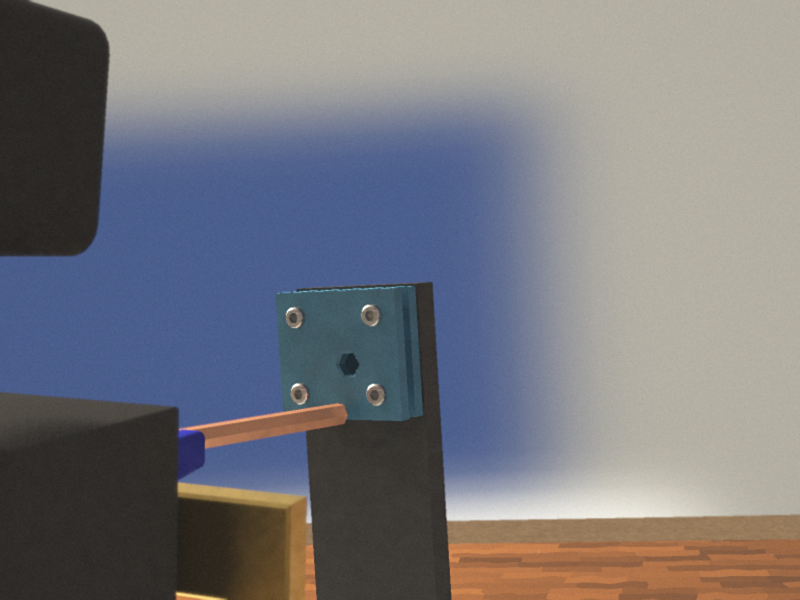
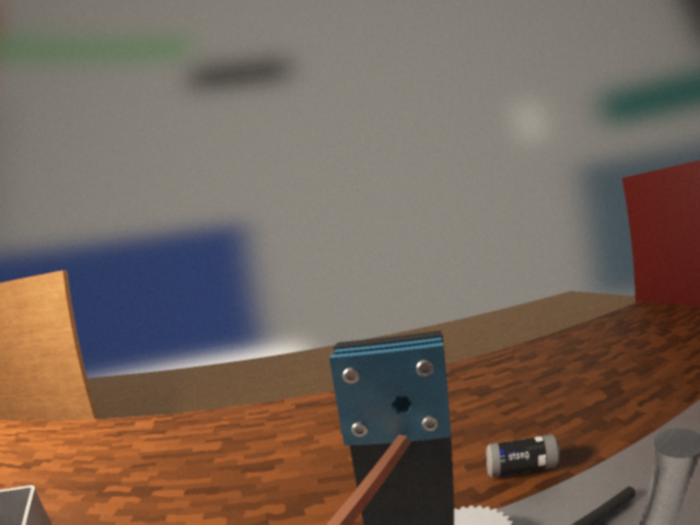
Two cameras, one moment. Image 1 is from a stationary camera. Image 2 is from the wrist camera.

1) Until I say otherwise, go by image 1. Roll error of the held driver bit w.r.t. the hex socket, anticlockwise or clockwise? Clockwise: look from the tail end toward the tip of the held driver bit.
Clockwise

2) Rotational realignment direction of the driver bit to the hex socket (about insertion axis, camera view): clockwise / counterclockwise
counterclockwise

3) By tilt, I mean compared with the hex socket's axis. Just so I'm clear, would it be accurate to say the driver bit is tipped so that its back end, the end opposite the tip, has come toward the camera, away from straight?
No

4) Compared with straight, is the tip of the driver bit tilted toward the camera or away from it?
The tip is tilted 18° toward the camera.

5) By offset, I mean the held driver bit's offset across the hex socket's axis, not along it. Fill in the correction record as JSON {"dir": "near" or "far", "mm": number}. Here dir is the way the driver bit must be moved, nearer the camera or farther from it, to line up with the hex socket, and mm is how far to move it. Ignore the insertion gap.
{"dir": "near", "mm": 2}

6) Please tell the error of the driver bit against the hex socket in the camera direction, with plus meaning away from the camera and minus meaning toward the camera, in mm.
+2 mm
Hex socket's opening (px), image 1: (347, 364)
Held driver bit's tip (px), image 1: (341, 413)
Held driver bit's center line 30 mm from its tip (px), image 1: (219, 434)
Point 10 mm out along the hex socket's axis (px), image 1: (320, 369)
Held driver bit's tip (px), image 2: (403, 441)
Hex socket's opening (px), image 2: (401, 405)
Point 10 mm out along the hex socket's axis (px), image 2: (400, 421)
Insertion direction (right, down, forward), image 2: [0.17, -0.05, 0.98]
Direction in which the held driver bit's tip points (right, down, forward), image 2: [0.47, -0.10, 0.88]
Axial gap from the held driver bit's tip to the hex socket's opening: 2 mm
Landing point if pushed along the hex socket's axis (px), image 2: (403, 436)
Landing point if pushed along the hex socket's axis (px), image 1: (348, 411)

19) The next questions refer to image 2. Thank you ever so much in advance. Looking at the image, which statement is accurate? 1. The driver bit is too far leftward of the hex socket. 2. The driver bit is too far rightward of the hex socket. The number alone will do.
2
